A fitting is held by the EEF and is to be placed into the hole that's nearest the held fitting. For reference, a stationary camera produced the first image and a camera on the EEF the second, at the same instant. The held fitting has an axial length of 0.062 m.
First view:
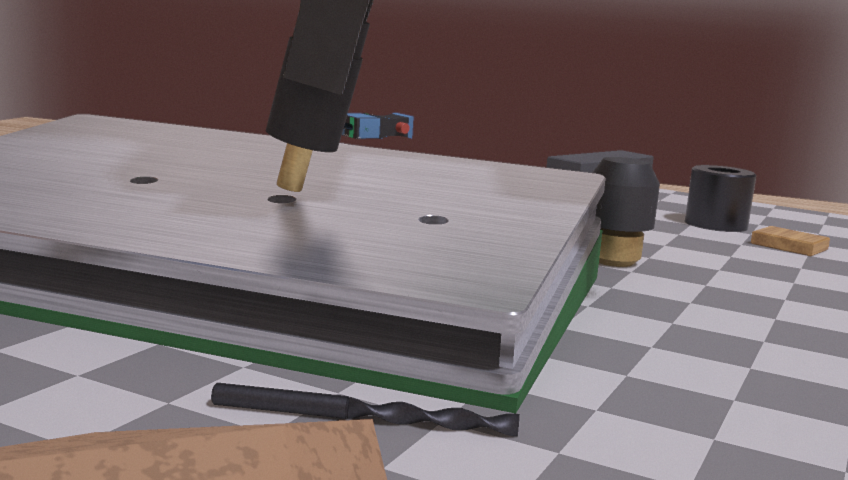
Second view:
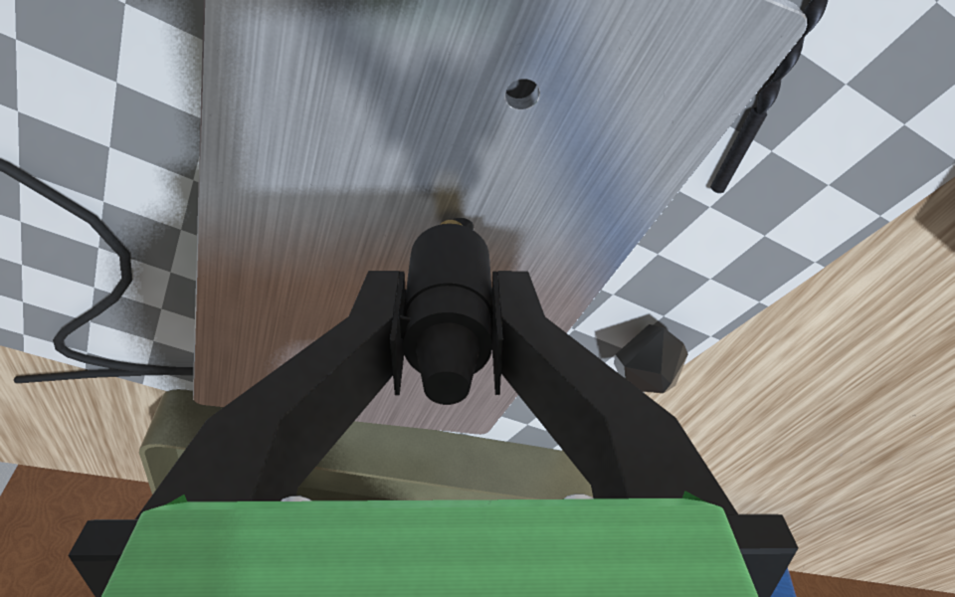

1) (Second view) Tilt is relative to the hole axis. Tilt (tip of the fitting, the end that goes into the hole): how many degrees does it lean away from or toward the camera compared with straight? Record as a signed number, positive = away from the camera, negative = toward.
15°
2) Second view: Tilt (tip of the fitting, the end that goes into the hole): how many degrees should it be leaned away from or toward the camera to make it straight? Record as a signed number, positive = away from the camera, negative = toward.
-15°
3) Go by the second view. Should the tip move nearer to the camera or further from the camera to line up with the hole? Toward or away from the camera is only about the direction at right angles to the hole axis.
further
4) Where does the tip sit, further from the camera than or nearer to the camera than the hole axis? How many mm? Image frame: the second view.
nearer, 1.8 mm
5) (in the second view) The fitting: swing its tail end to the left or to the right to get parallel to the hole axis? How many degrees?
right, 2°
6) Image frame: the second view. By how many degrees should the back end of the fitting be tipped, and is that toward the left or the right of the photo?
2°, toward the right.
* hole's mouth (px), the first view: (281, 199)
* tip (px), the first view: (288, 187)
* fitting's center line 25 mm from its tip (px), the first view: (311, 101)
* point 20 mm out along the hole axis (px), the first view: (280, 128)
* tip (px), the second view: (450, 231)
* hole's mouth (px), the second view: (459, 228)
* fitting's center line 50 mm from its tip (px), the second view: (447, 349)
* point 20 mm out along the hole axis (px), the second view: (463, 282)
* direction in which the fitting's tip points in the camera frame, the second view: [-0.02, -0.59, 0.81]
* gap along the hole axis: 2.7 mm
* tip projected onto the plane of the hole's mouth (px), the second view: (450, 224)
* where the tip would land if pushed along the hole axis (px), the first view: (289, 196)
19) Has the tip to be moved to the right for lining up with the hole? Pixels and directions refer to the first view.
no
